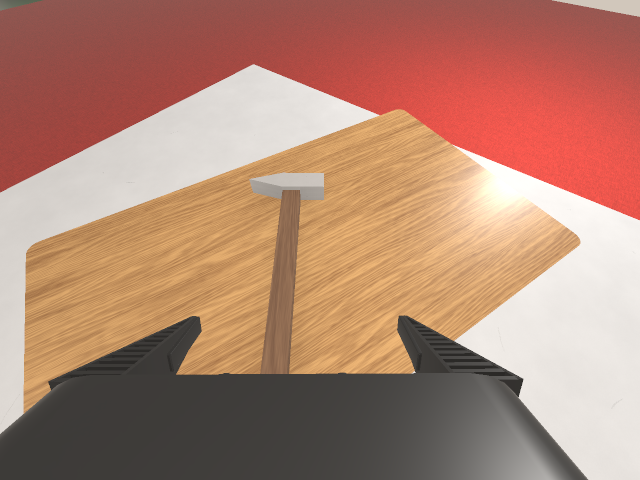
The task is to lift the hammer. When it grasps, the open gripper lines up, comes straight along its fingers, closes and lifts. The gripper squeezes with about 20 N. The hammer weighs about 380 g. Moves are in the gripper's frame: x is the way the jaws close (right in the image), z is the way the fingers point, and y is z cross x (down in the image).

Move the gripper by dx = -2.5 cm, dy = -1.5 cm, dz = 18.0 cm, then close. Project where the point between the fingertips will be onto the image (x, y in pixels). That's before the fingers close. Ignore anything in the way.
(288, 221)

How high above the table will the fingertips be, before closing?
1.1 cm

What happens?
It's held firmly, and lifts cleanly.
